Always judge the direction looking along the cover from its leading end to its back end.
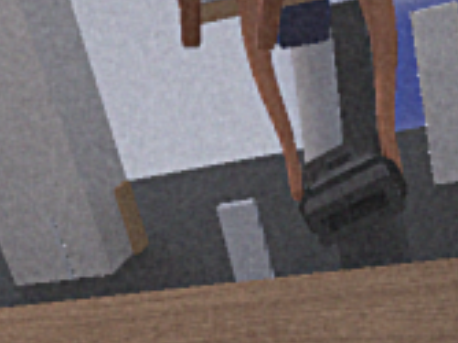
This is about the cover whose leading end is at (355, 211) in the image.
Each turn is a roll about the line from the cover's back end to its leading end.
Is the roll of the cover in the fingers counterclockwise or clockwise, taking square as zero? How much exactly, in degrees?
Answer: 19° counterclockwise
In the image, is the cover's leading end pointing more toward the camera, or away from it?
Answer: toward
